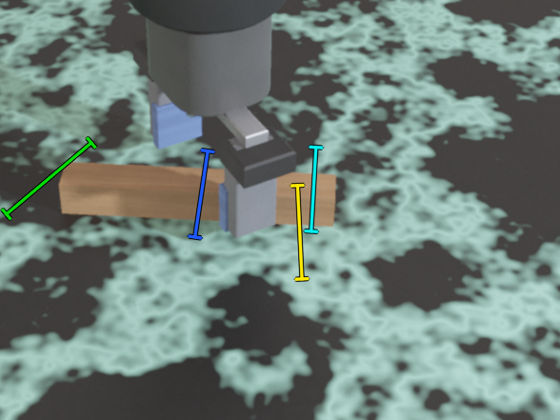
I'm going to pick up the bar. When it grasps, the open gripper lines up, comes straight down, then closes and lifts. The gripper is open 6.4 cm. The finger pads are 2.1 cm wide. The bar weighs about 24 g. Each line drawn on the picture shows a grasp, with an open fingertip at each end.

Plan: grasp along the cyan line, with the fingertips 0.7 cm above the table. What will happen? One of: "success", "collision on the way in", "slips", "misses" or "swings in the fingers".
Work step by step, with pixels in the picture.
Open fingertips: [311, 231] and [315, 147]
Way in: clear.
The fingers overlap it by 1.0 cm from their tips.
Width at the pads: 1.9 cm
Once gripped, the pads press on it head-on.
Weight: about 24 g
Center of mass: [198, 193], 5.6 cm horizontally from the middle of where it's gripped
The pads can hold that.
Answer: success
